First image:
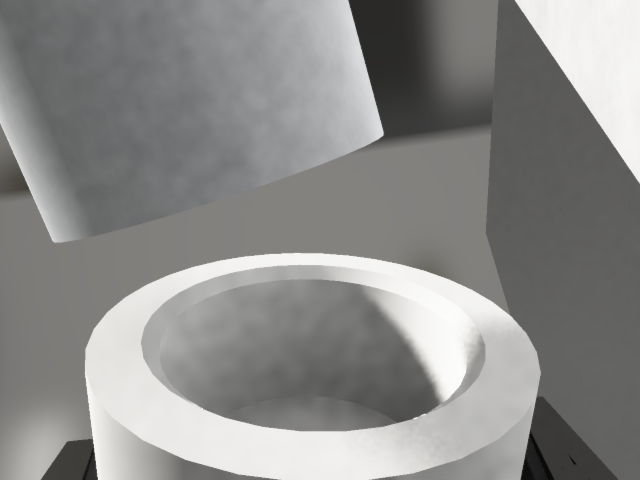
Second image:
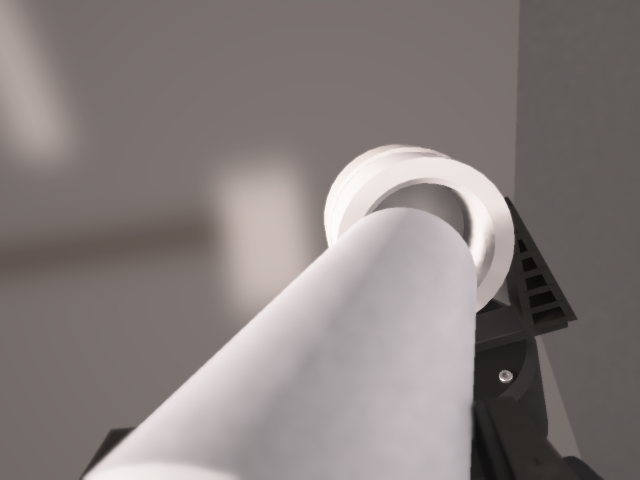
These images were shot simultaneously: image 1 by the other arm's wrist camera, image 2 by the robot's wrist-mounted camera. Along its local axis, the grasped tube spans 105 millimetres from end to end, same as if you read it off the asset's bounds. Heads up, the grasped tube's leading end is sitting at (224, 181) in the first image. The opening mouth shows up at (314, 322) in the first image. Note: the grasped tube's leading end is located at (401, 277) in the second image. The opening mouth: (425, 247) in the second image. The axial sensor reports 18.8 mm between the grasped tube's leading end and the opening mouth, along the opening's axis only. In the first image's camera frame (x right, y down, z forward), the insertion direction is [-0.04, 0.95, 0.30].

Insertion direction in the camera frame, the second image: [-0.03, -0.23, 0.97]
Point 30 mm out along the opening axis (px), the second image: (453, 276)
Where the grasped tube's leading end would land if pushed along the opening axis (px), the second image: (390, 259)
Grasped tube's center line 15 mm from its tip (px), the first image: (181, 55)
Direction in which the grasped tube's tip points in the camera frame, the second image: [0.30, -0.25, 0.92]

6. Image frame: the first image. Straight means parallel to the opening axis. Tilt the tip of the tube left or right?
Left

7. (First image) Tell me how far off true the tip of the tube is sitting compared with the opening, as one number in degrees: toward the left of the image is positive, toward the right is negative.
-18.6°
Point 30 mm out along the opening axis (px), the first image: (323, 88)
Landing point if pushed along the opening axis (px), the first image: (227, 321)
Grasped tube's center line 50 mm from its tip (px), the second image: (361, 364)

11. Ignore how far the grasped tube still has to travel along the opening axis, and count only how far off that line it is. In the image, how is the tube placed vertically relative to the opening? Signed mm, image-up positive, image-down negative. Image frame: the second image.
-3.7 mm

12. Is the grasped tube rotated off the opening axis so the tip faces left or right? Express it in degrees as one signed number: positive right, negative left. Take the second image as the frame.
19.2

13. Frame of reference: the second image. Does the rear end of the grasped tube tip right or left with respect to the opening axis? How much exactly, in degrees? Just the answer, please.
Left, 19.2°
